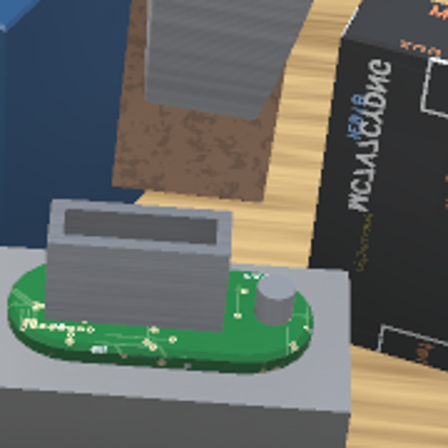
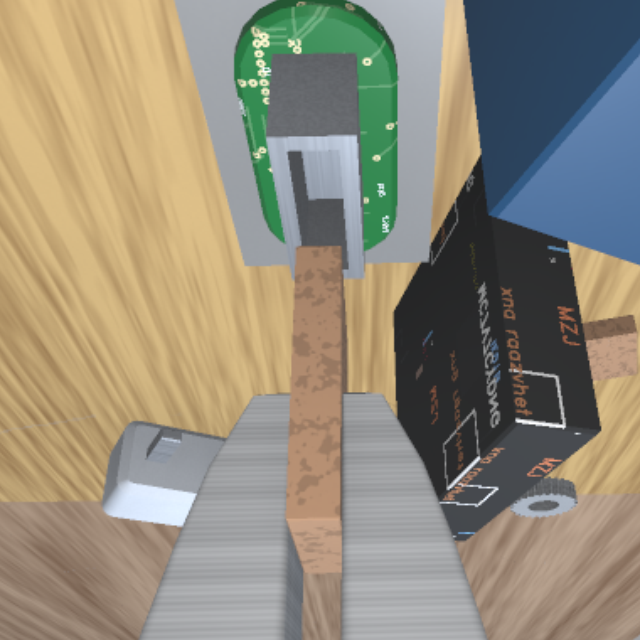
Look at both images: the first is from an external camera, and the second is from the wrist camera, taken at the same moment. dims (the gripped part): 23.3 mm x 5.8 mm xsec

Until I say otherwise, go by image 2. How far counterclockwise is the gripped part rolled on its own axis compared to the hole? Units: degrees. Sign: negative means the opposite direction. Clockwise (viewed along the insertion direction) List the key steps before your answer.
Across its tip, its midline runs from [303, 296] to [344, 296]
Matched to the hole, that would run from [303, 296] to [344, 295]
So it's rolled about 1° clockwise
Final answer: -1

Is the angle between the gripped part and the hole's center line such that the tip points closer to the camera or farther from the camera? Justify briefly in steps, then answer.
If it were straight, the gripped part would be seen about 54° from end-on
It's seen about 56° from end-on
Its back end leans 56 - 54 = 2° farther from the camera, so its tip points closer to the camera
Final answer: closer

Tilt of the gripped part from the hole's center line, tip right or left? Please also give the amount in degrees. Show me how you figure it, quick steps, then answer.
Tip at [324, 296]
30 mm back along its center line: [320, 499]
If it were straight, that would be at [320, 496]
The difference has a component of 0.7 px right
At about 8.2 px/mm, that's 0.7 / 8.2 = 0.1 mm
Its back end leans asin(0.1 / 30) = 0° that way
Final answer: 0 deg

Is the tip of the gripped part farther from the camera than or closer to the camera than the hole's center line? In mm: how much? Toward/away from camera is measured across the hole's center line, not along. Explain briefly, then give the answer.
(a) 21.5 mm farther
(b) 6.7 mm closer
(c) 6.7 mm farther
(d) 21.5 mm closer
Image 2: tip at [324, 296], hole at [320, 216]
Image 1: tip at [188, 184], hole at [140, 226]
Let g be the gap along the axis, d the offset away from image 2's camera, and s the offset to the right in image 2
s ≈ 0.7 mm
In image 2 it looks 11.0 mm out along the axis: 0.74 g + 0.67 d = 11.0
In image 1 it looks 6.8 mm across the axis (right is positive): 1.0 d + 0.1 s = 6.8
Solving: g = 8.8 mm, d = 6.7 mm
Final answer: c

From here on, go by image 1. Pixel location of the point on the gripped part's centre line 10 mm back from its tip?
[195, 130]

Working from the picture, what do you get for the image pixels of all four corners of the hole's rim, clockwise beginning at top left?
[65, 208], [217, 219], [216, 245], [62, 234]

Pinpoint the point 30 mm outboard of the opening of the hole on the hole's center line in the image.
[152, 63]

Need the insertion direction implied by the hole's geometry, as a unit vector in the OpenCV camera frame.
[-0.03, 0.66, 0.75]

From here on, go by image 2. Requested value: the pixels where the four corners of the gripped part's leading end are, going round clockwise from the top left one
[295, 245], [341, 244], [347, 338], [309, 339]

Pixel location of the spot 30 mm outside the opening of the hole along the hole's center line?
[316, 407]

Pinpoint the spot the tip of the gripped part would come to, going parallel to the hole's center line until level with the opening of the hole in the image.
[325, 248]

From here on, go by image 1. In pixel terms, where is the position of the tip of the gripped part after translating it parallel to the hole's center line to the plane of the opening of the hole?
[183, 229]

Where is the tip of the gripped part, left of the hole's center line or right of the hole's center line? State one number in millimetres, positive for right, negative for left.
+6.8

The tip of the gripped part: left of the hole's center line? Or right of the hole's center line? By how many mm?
right, 6.8 mm
